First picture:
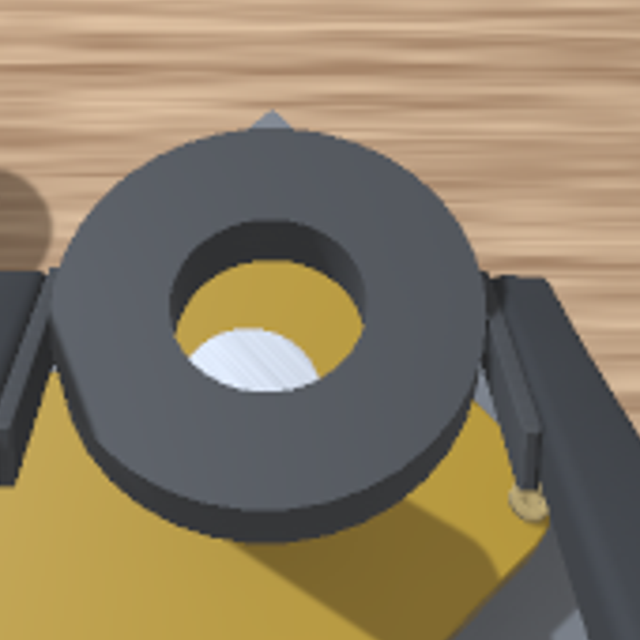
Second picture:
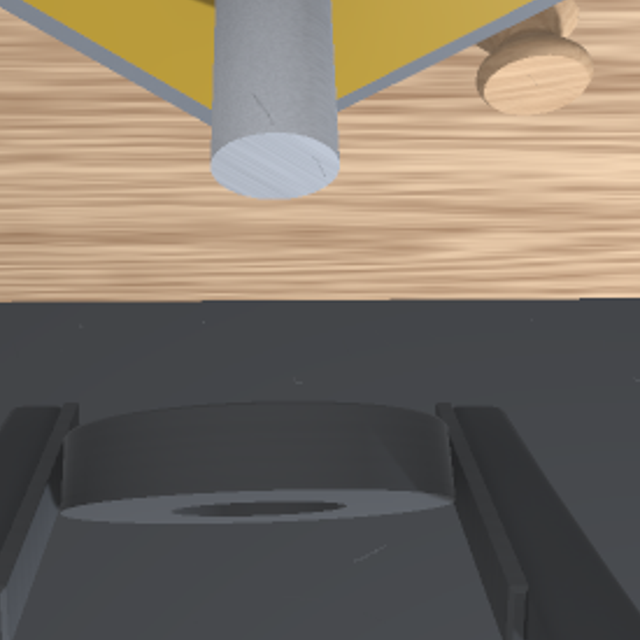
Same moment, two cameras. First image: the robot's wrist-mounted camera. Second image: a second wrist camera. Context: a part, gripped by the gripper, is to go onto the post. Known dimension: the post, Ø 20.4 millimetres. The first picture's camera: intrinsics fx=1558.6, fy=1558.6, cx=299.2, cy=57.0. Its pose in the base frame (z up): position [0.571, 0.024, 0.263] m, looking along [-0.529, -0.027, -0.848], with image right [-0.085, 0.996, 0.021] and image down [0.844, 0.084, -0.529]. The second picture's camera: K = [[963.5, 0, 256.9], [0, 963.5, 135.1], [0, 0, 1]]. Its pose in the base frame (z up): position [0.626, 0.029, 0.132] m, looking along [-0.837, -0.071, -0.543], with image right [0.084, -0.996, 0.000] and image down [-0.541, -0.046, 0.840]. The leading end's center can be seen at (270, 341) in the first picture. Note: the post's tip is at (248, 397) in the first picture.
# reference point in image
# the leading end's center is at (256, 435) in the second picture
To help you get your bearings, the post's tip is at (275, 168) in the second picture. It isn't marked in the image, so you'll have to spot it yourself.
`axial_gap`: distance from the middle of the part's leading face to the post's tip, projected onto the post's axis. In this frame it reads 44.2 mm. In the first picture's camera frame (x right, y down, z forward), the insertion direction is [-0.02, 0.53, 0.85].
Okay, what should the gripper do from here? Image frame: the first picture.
Tilt the part's tail end 8 degrees closer to the camera, pivoting on its leading end. Shift the part 2.7 mm left and 9.4 mm farther from the camera. Then guide it straight on.
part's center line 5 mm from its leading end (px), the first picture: (268, 319)
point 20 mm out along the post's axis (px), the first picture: (247, 343)
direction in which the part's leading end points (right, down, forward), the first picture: [0.01, 0.64, 0.77]
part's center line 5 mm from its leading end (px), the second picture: (257, 477)
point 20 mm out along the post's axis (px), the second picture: (276, 285)
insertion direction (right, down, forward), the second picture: [0.00, -0.84, 0.54]
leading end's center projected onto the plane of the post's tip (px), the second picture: (256, 135)
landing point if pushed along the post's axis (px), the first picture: (268, 463)

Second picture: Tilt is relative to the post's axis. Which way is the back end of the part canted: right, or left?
It's canted right.
